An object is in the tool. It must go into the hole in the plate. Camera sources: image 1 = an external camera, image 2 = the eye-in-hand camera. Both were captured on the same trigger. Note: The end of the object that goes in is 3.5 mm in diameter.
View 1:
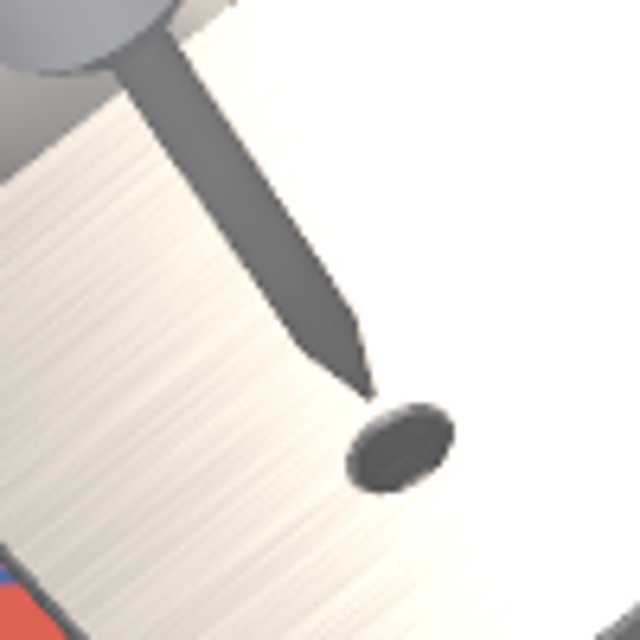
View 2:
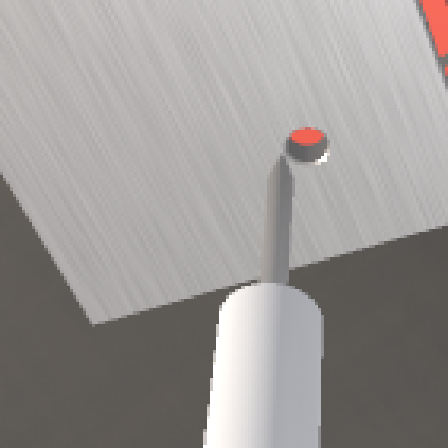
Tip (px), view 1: [372, 398]
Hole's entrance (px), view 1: [399, 448]
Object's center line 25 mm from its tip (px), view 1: [143, 55]
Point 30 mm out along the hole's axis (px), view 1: [165, 27]
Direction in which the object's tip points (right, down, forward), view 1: [0.47, 0.52, 0.71]
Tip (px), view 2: [282, 154]
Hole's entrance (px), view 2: [307, 147]
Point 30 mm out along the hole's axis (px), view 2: [312, 298]
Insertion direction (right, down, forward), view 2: [0.02, -0.50, 0.87]
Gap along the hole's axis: 1.1 mm
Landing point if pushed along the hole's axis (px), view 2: [282, 150]
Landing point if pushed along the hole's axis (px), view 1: [379, 412]
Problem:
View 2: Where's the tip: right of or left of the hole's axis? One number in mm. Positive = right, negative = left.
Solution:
-3.4
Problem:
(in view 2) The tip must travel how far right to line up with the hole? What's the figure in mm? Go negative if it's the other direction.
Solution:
3.4
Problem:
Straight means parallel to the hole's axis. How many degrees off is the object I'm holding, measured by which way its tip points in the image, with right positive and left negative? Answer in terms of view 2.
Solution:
3°
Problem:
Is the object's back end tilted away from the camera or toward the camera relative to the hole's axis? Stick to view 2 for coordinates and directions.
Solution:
Away
